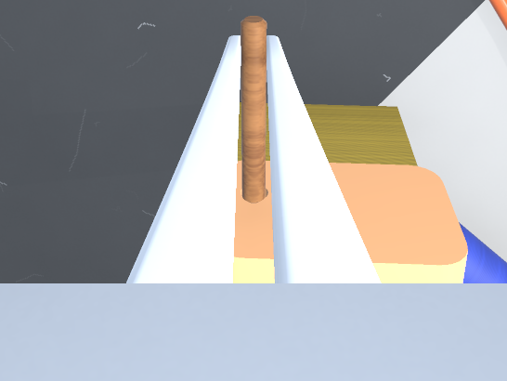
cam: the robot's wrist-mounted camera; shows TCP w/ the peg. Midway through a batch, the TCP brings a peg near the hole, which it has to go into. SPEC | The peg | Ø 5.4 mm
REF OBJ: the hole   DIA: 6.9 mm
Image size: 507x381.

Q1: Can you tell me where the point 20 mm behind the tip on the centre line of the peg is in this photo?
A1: [253, 124]
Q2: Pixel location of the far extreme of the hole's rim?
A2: [254, 184]
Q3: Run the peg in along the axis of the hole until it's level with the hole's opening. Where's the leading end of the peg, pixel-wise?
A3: [253, 212]
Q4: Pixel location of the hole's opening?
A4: [254, 192]
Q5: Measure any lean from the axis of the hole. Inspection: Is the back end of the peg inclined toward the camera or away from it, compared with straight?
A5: The back end is inclined 3° toward the camera.
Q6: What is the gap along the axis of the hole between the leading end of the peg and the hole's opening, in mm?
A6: 4.0 mm
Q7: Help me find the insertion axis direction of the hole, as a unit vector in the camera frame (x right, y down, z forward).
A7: [-0.01, 0.93, 0.37]
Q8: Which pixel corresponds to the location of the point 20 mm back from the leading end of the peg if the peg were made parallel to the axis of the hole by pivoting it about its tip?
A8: [254, 121]
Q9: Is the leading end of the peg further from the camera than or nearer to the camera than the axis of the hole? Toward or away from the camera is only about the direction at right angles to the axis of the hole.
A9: nearer
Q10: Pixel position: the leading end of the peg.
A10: [253, 198]
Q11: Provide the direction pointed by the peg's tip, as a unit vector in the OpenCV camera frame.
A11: [0.00, 0.91, 0.41]
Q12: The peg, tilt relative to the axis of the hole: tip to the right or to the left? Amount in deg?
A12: right, 1°
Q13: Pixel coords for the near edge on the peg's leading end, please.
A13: [253, 203]
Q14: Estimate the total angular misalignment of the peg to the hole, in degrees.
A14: 3°
